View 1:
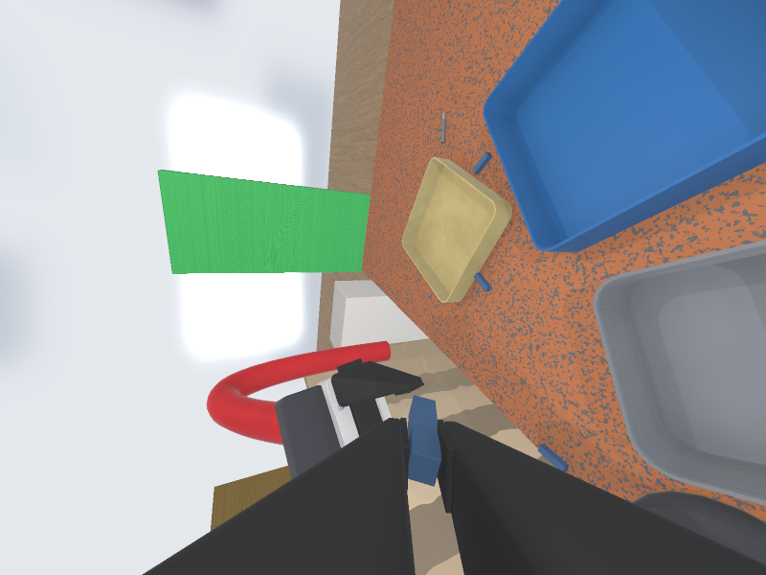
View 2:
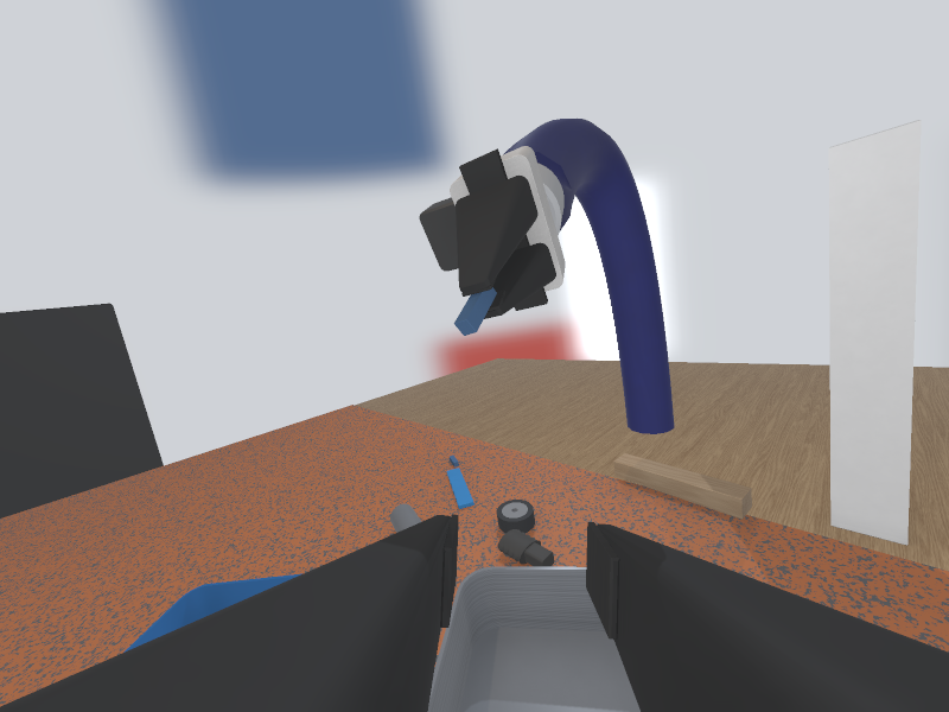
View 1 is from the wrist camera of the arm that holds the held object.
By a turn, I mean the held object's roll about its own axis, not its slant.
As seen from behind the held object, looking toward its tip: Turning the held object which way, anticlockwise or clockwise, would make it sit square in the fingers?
Anticlockwise

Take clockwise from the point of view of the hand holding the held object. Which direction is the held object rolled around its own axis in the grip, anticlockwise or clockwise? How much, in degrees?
10.5° clockwise

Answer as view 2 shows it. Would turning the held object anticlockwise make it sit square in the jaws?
No

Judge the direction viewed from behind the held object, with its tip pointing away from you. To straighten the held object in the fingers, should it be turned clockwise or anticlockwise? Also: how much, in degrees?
10.5° anticlockwise

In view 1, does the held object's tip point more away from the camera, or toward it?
Away
